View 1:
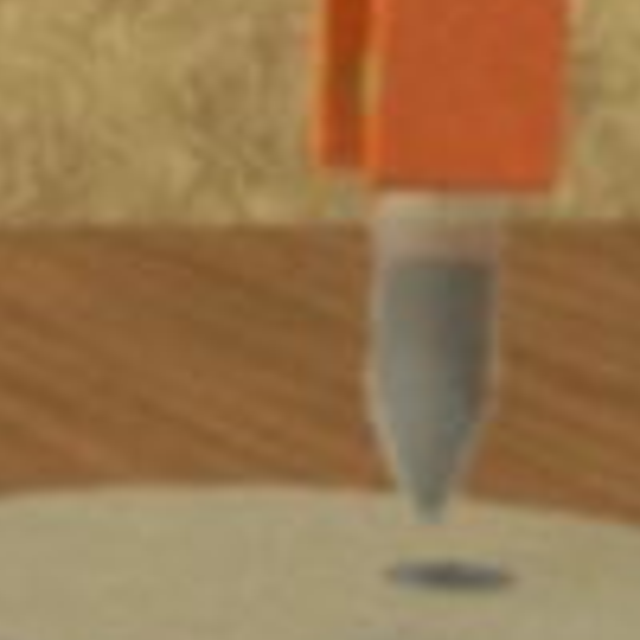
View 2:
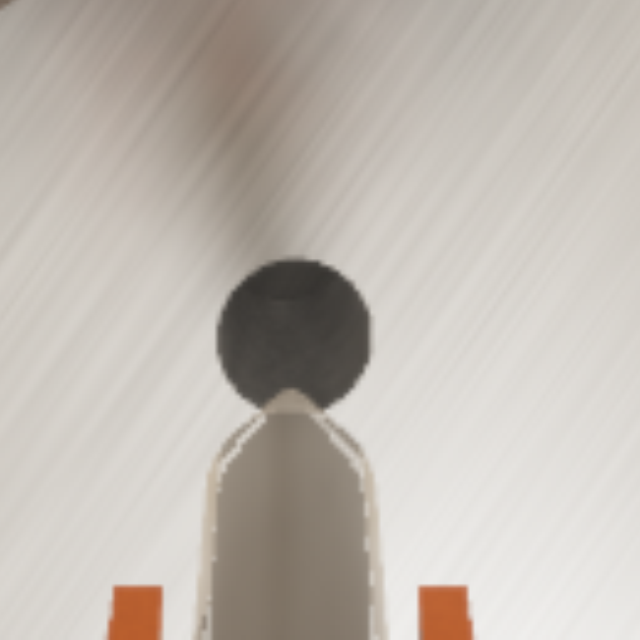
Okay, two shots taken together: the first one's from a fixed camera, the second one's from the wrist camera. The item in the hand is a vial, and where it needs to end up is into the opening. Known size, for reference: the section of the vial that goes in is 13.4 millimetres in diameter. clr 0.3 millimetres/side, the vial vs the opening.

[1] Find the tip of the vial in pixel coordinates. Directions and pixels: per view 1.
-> (426, 518)
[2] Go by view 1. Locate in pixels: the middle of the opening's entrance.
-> (450, 577)
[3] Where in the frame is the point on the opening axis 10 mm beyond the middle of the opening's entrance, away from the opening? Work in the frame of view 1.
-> (457, 483)
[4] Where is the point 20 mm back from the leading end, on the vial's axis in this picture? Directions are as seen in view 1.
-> (435, 327)
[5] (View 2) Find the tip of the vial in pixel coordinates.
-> (290, 409)
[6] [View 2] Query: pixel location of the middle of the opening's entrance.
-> (294, 337)
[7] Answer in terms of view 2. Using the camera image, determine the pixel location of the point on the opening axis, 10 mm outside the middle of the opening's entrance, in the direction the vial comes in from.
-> (300, 399)
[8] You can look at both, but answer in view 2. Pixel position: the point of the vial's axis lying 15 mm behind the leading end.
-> (290, 520)
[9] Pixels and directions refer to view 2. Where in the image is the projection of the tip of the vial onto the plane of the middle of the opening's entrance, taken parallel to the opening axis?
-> (287, 371)
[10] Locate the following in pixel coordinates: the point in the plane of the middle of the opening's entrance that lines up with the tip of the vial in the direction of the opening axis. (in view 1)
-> (422, 575)
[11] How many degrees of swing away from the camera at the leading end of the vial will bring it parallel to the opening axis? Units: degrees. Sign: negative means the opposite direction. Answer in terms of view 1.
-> +2.2
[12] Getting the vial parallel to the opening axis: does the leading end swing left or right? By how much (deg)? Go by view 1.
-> 1.4 degrees left
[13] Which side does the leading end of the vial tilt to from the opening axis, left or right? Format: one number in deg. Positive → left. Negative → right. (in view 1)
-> -1.4
